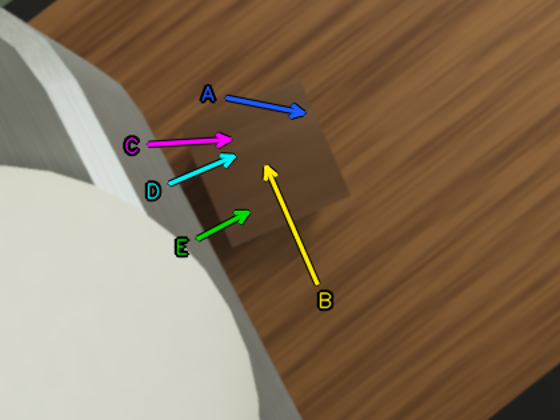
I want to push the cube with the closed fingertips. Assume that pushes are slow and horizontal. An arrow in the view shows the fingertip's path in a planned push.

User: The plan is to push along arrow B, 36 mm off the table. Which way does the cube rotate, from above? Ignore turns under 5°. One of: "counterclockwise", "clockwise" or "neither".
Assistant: neither
